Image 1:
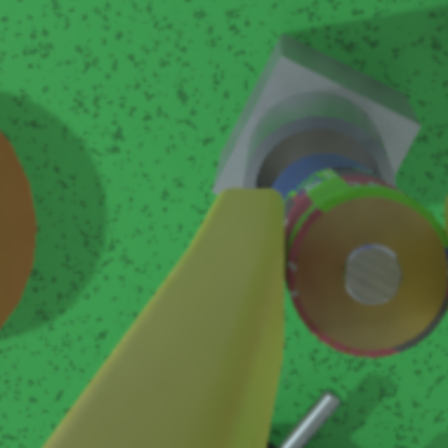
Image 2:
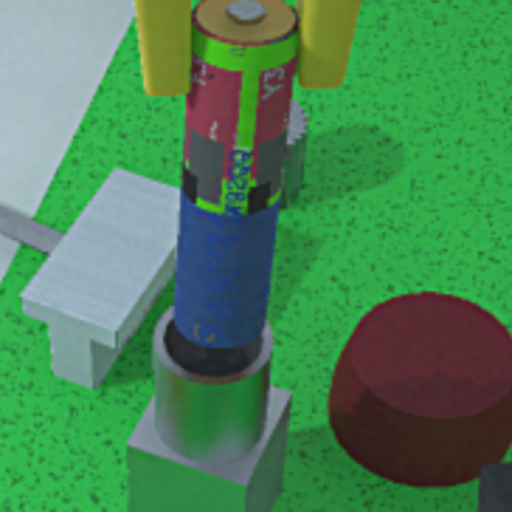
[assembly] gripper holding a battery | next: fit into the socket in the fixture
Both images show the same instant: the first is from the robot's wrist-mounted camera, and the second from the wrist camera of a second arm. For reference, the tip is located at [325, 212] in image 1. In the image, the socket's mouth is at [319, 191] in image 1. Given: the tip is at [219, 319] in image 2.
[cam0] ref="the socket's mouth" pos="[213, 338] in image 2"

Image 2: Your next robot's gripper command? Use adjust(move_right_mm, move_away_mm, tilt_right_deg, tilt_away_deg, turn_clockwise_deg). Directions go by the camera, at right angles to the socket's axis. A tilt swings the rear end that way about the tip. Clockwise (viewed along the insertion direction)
adjust(-1.0, 1.5, -2, -8, 0)
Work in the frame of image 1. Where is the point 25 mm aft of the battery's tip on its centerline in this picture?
[339, 231]
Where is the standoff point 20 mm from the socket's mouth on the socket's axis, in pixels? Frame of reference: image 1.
[322, 222]
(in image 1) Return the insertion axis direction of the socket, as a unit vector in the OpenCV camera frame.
[0.05, -0.13, 0.99]
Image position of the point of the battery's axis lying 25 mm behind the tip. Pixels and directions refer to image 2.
[228, 214]
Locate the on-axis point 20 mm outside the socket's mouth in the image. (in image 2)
[216, 268]
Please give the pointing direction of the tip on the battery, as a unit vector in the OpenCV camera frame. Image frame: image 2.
[-0.01, 0.71, 0.70]
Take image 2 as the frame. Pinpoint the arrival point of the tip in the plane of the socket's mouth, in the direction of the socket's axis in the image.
[218, 344]
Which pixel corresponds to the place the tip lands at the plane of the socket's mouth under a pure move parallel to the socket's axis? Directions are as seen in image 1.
[324, 201]
